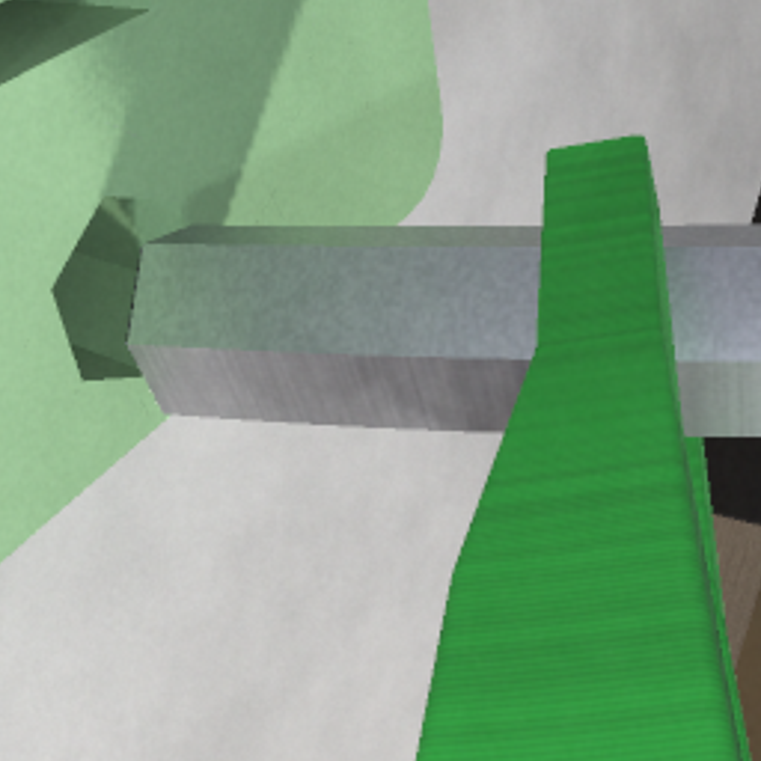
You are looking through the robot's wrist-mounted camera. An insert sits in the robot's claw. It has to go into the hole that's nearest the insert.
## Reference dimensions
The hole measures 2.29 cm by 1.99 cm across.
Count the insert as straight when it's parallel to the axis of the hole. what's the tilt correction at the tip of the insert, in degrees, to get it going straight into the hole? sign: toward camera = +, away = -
-13°
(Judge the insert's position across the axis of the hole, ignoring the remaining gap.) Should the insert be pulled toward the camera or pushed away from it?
pulled
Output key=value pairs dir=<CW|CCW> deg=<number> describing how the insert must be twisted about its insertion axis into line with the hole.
dir=CW deg=11
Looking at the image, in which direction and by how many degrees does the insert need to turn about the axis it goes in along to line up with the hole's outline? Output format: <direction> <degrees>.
clockwise 11
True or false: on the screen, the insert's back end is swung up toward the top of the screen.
True
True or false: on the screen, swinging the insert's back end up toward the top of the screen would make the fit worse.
True
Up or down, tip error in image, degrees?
Down 13°
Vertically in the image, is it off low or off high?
Low
